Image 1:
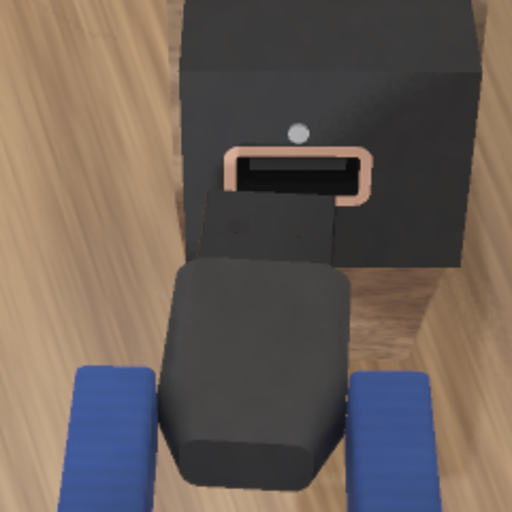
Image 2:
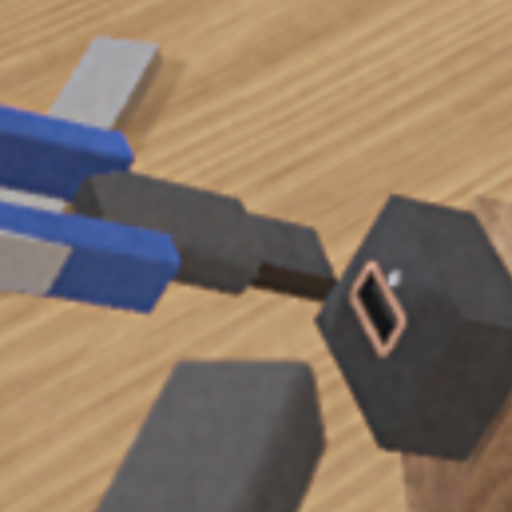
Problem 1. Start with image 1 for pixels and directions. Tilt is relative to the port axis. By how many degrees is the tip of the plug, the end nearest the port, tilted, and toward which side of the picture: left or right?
3° to the right

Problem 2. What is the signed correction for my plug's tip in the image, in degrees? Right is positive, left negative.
-3°

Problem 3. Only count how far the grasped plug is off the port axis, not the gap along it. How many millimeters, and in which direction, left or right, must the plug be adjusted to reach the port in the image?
2.5 mm, right

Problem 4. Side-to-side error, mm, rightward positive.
-2.5 mm

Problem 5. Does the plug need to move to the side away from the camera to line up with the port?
Yes
